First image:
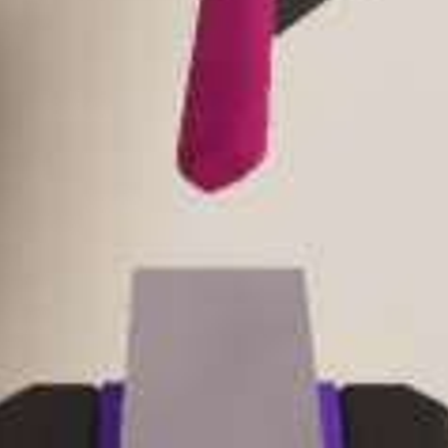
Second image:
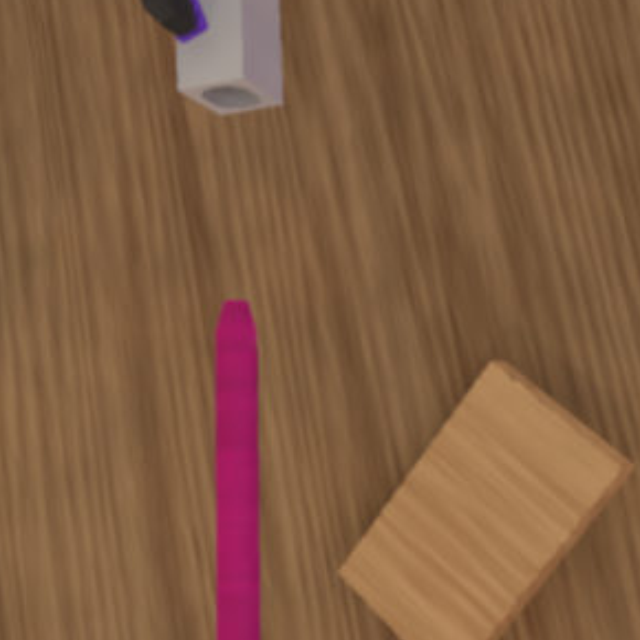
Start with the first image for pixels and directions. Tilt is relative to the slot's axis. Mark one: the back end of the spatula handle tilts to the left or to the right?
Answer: right
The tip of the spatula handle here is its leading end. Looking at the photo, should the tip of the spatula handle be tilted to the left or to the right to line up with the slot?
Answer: To the right.
